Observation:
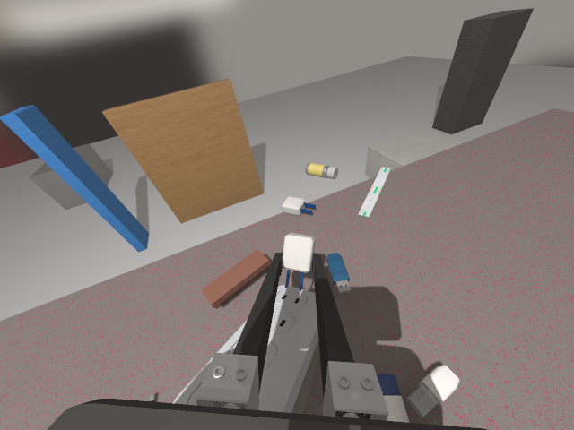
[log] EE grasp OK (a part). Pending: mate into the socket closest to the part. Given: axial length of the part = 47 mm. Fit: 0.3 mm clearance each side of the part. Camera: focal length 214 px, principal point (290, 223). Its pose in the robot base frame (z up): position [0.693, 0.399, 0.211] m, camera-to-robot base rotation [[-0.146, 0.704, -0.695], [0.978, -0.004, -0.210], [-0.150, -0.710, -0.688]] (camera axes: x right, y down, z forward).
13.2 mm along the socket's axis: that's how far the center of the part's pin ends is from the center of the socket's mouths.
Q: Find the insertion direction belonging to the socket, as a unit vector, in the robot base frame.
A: [0.51, -0.11, -0.85]
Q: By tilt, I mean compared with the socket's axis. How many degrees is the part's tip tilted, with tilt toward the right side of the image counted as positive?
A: -3.3°
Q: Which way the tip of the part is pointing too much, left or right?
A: It points too much to the left.
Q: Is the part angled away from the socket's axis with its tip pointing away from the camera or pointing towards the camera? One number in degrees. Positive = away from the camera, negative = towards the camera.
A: -6.5
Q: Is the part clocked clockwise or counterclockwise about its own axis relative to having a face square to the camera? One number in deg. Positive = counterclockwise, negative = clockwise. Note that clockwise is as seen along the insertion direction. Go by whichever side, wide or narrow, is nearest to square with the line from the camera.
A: -9.2
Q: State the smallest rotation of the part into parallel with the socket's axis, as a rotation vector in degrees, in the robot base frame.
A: [2, 7, 0]
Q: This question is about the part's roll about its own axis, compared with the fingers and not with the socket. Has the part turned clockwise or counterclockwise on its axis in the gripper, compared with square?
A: Clockwise
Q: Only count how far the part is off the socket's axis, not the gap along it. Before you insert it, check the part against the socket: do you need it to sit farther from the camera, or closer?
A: Farther
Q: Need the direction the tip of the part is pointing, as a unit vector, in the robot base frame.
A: [0.61, -0.15, -0.78]
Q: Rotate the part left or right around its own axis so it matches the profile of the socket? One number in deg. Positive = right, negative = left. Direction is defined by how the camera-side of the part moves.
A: -8.5
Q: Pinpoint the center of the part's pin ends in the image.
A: (293, 288)
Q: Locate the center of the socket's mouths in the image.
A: (290, 298)
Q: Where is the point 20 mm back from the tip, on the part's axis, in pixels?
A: (296, 266)
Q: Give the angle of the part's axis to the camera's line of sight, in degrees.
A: 65.2
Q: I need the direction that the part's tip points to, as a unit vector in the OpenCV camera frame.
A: [-0.12, 0.98, 0.14]
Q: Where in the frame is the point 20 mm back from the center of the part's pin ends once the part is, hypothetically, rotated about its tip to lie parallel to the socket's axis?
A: (295, 267)
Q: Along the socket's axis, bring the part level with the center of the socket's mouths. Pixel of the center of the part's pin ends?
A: (292, 301)
